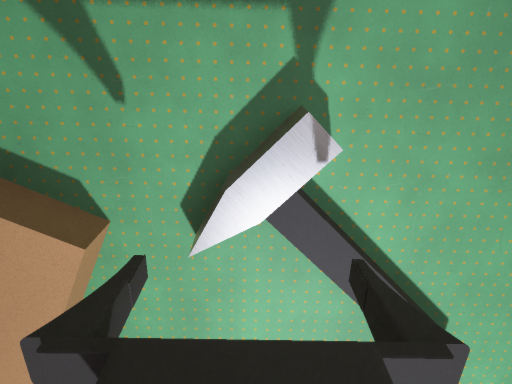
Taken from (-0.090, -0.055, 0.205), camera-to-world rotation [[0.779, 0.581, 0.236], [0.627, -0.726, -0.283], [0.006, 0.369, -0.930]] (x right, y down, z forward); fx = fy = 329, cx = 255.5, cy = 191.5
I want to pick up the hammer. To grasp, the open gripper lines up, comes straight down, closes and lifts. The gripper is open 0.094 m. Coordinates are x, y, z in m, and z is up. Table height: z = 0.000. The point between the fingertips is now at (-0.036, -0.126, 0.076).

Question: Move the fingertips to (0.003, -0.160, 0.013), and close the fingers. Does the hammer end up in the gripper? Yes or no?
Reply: No

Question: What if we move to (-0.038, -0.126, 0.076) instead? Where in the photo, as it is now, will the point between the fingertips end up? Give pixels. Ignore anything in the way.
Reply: (246, 265)

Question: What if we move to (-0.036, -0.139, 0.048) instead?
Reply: (234, 254)

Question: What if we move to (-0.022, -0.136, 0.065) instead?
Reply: (259, 283)
